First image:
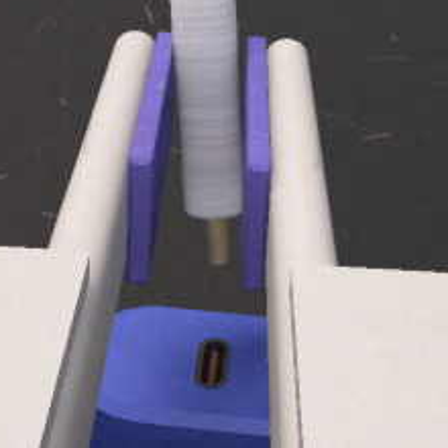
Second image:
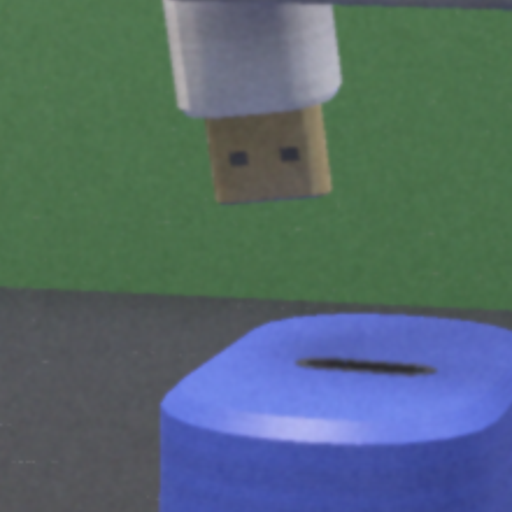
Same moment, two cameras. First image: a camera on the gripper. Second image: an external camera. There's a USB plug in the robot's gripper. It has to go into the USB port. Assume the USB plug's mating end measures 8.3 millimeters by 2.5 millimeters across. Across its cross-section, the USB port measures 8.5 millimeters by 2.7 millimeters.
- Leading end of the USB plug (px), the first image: (219, 253)
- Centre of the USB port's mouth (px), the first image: (213, 362)
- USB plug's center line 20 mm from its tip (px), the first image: (210, 108)
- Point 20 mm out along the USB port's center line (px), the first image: (219, 224)
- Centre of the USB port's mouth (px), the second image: (365, 366)
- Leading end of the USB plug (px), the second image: (273, 197)
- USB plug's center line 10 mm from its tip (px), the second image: (255, 60)
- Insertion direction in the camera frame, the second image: [0.01, 0.98, 0.18]
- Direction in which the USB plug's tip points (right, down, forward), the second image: [0.17, 0.96, 0.24]
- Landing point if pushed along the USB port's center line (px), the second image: (270, 360)
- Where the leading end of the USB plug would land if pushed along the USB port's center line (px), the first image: (215, 330)
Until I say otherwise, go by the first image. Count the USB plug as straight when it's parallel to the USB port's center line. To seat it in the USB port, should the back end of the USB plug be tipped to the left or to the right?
right
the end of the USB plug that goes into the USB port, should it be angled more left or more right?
left
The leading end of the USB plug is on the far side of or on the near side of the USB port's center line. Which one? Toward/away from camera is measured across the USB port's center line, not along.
Far side
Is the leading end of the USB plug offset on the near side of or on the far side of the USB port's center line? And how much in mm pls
6.8 mm to the far side
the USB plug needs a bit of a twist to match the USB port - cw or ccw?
cw
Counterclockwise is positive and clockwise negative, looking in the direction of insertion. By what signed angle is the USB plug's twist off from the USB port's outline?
+3°
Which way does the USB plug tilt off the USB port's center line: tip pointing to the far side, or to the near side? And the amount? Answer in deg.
7° to the near side
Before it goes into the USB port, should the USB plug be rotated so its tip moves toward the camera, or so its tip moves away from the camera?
It should be rotated so its tip moves away from the camera.
